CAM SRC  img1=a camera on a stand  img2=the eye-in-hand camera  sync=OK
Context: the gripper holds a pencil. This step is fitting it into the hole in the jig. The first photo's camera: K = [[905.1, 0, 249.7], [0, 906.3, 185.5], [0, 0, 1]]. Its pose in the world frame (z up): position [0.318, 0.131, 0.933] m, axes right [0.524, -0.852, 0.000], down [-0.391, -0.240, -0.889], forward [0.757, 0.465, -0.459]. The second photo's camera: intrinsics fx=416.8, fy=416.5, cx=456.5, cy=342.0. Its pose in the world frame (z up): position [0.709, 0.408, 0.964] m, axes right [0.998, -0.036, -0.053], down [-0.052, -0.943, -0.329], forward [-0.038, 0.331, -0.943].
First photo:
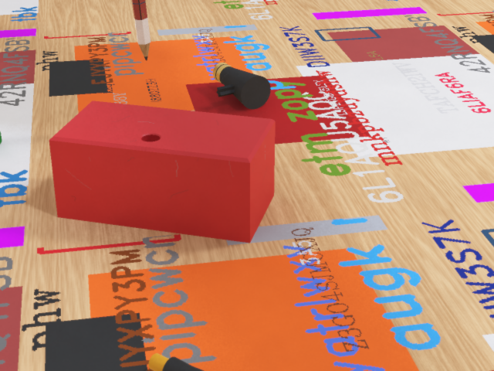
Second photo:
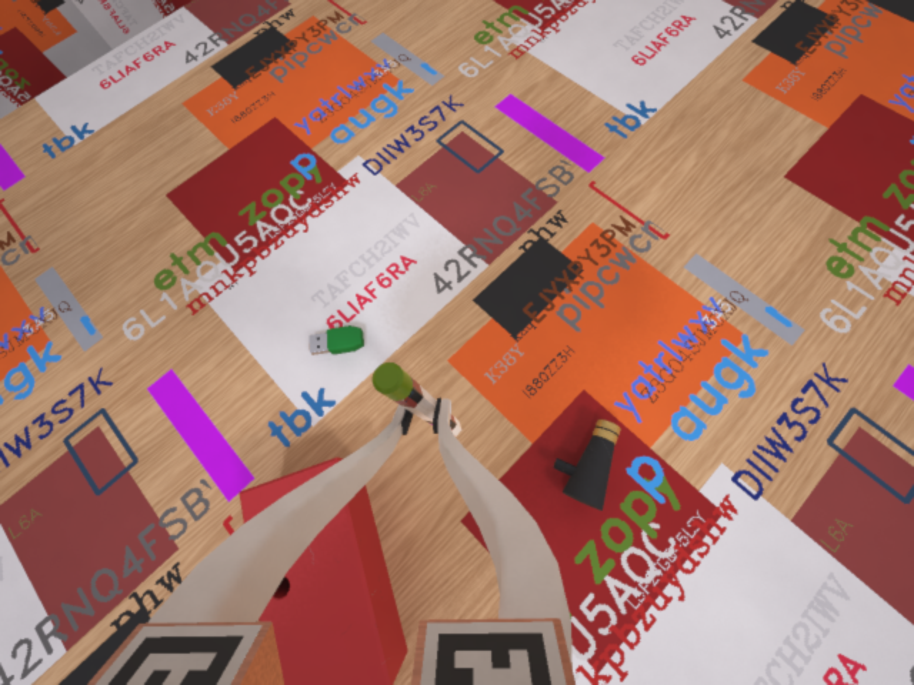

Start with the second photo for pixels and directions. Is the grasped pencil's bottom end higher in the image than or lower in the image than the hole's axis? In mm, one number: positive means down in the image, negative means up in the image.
-66.7

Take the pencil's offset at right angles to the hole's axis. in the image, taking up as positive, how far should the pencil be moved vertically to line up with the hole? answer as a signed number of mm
-66.7 mm

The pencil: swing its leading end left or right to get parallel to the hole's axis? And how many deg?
6 degrees left

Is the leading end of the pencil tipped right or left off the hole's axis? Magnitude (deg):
6 degrees right

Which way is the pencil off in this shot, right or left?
It's off to the right.

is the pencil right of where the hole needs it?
yes

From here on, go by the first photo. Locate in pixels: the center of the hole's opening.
(150, 137)

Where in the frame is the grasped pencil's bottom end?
(146, 60)

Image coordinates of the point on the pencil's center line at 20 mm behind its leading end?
(142, 26)

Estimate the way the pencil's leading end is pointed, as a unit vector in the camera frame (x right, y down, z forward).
[0.06, 0.84, 0.54]

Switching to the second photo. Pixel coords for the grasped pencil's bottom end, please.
(457, 431)

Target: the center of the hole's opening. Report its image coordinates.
(279, 587)

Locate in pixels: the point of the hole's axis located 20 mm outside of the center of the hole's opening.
(256, 598)

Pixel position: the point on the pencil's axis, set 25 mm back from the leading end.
(447, 423)

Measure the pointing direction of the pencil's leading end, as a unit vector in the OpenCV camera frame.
[0.16, 0.32, 0.93]

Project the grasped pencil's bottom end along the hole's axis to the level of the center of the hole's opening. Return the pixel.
(457, 431)

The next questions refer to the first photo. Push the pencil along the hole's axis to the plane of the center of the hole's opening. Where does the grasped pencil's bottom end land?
(146, 62)

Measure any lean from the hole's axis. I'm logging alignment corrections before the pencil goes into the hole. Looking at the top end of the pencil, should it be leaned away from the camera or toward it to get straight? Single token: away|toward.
away

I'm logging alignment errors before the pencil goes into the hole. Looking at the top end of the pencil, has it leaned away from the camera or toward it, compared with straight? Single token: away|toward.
toward

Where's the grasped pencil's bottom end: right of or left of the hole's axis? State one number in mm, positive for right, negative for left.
0.0

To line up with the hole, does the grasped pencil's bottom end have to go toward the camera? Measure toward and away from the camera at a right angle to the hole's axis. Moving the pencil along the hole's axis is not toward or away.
Yes
